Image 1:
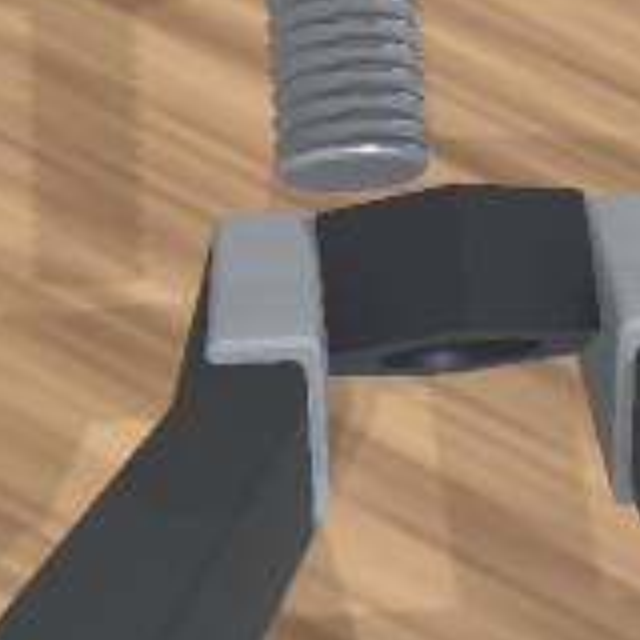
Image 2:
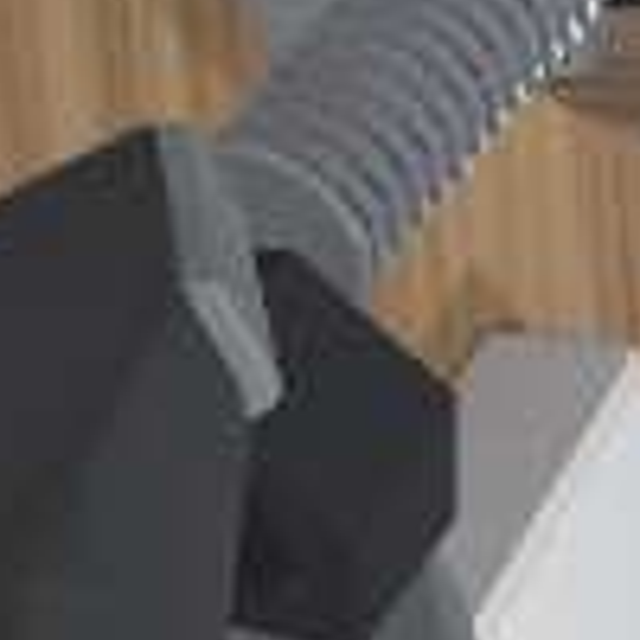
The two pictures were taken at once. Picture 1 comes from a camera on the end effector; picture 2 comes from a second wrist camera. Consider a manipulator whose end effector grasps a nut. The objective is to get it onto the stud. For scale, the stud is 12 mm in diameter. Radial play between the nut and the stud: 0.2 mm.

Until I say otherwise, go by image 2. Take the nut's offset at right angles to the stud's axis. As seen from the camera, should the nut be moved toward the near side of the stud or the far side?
near
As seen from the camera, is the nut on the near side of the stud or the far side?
far
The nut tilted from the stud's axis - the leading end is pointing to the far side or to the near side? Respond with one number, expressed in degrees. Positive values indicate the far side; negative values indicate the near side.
-0.8
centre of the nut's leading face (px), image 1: (445, 217)
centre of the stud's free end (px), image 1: (352, 175)
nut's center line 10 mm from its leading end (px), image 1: (460, 351)
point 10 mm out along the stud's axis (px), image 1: (361, 306)
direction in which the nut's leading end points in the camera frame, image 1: [-0.09, -0.95, 0.29]
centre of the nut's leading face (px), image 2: (303, 373)
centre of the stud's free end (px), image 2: (275, 229)
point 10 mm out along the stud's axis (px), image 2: (164, 358)
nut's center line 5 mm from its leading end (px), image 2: (251, 441)
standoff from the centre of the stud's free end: 3.9 mm
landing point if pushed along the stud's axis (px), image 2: (344, 324)
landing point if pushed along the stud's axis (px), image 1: (441, 166)
